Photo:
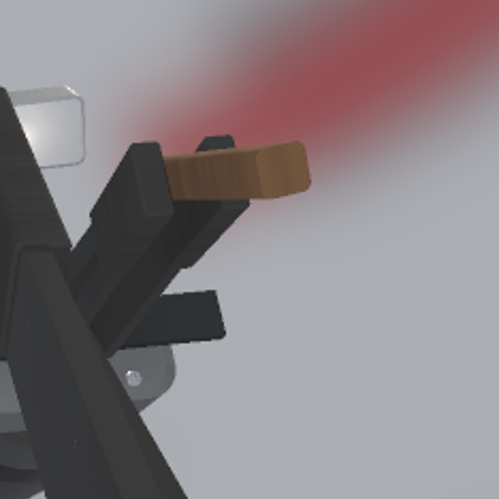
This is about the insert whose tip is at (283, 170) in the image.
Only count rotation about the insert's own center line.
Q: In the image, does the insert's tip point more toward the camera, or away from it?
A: toward

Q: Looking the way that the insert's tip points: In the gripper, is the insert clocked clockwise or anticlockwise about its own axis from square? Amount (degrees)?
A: 8 degrees clockwise
